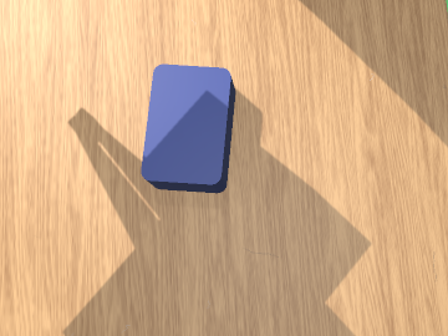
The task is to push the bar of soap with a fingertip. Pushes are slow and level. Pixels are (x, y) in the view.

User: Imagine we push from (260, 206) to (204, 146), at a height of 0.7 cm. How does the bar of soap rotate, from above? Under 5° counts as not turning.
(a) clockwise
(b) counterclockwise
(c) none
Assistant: a
